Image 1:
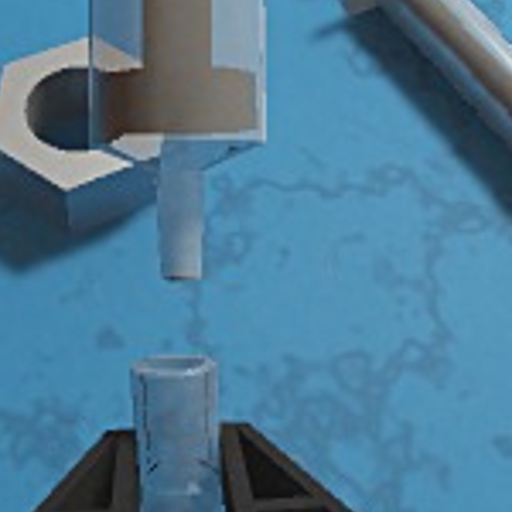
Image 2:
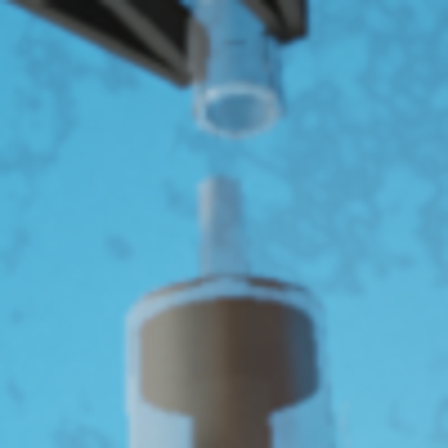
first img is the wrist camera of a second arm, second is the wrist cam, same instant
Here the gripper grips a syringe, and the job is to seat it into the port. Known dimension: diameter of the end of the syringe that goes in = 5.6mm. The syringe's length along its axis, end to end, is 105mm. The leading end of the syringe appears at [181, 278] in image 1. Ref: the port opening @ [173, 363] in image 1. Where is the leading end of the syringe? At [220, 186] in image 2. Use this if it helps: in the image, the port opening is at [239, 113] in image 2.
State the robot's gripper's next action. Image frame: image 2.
Swing the syringe's rear end 2° toward the viewer, pivoting on its tip. Shift the syringe 2 mm to the right and 1 mm away from the viewer. Then push it straight in.
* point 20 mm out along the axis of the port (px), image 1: [163, 192]
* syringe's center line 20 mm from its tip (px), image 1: [177, 102]
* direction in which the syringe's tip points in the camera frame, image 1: [0.02, 0.99, 0.16]
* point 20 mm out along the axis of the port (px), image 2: [249, 271]
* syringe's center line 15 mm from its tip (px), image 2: [226, 316]
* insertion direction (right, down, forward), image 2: [-0.08, -0.94, 0.33]
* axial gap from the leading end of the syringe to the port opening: 10 mm
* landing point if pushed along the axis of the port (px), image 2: [216, 108]
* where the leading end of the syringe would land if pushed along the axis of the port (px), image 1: [186, 366]
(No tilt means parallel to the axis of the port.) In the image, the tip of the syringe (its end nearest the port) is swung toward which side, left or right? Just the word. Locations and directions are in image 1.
left
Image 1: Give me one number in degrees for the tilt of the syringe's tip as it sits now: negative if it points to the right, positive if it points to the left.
+2°
